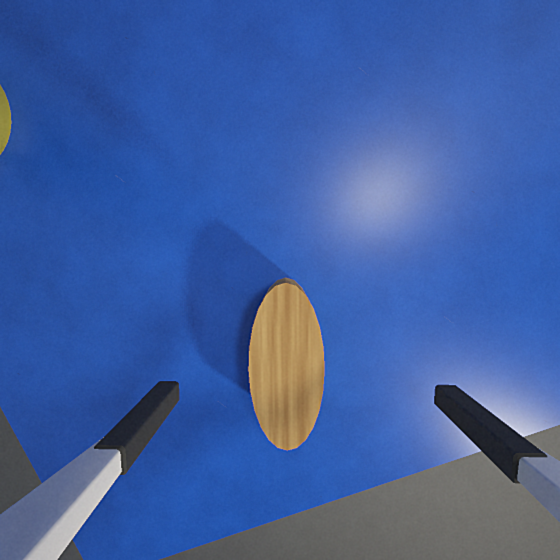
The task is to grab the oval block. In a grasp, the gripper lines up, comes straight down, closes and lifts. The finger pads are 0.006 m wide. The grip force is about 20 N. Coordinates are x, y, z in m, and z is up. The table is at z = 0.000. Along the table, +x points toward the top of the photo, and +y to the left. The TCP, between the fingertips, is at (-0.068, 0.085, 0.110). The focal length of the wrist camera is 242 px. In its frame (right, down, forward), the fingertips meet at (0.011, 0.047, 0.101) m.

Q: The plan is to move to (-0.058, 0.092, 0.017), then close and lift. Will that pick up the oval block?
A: Yes

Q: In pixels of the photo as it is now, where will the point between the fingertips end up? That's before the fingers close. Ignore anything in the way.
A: (287, 315)

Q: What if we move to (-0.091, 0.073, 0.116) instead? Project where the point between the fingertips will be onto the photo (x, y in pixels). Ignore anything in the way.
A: (336, 455)

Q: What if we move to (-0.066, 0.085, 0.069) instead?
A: (299, 350)

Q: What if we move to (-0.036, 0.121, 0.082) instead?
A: (232, 302)
